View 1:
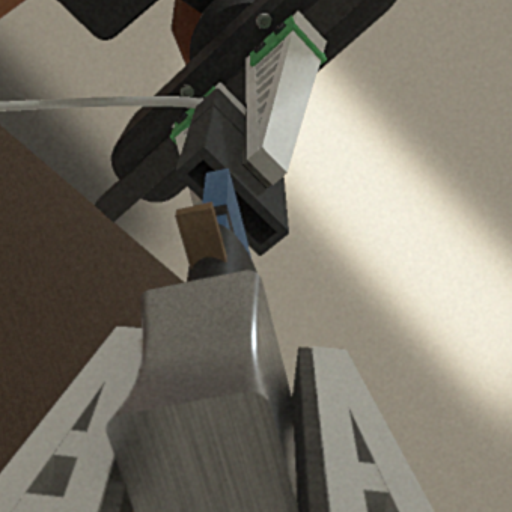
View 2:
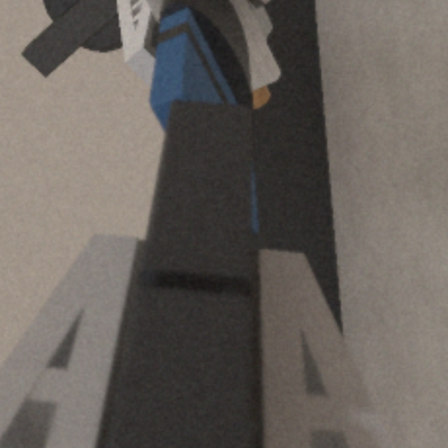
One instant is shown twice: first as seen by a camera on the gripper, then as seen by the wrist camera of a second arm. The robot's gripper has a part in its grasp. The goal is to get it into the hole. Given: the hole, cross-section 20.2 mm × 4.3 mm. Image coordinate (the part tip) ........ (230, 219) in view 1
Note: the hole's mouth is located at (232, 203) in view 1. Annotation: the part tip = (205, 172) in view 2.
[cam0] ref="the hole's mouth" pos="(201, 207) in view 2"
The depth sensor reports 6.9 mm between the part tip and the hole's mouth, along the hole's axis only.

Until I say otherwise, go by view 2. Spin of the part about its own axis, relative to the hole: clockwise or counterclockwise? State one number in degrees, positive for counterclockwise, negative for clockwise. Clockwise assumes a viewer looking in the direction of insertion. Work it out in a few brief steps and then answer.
Across its leading end, its midline runs from (189, 178) to (220, 165)
Matched to the hole, that would run from (187, 170) to (222, 173)
So it's rolled about 30° clockwise
Answer: -30

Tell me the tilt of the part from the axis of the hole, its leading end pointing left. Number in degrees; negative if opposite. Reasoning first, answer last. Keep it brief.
Leading end at (205, 172)
50 mm back along its center line: (207, 11)
If it were straight, that would be at (219, 11)
The difference has a component of 11.5 px left
At about 6.15 px/mm, that's 11.5 / 6.15 = 1.9 mm
Its back end leans asin(1.9 / 50) = 2° that way, so its leading end points right
Answer: -2

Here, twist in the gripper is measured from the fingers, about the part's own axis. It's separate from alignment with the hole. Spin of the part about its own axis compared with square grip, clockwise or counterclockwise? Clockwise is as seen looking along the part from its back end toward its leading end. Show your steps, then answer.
Across its leading end, its midline runs from (189, 178) to (220, 165)
Square in the fingers, that would run from (192, 182) to (217, 161)
So it's rolled about 18° counterclockwise
Answer: Counterclockwise

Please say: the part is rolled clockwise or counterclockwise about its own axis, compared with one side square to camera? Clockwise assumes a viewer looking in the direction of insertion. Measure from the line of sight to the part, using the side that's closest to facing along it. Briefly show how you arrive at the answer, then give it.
Across its leading end, its midline runs from (189, 178) to (220, 165)
Square to the camera, that would run from (187, 171) to (222, 172)
So it's rolled about 26° clockwise
Answer: Clockwise
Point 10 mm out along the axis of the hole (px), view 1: (230, 227)
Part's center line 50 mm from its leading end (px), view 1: (224, 414)
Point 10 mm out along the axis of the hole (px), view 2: (206, 157)
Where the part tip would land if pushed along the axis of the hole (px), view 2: (201, 207)
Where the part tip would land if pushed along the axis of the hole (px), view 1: (232, 203)
